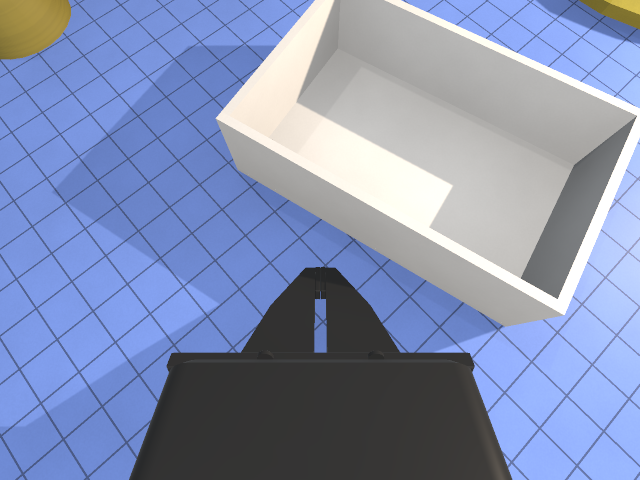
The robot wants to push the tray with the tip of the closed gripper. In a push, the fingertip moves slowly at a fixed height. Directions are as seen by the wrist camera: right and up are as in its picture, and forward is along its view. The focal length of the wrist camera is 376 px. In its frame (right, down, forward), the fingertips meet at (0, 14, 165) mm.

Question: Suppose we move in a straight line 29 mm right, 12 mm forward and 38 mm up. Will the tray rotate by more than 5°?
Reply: No

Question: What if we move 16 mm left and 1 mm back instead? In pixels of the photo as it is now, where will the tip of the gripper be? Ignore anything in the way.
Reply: (283, 271)

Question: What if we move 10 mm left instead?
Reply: (298, 270)

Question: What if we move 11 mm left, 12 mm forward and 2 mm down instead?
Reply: (297, 274)

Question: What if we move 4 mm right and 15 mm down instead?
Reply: (329, 305)

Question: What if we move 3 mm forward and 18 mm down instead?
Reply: (320, 311)
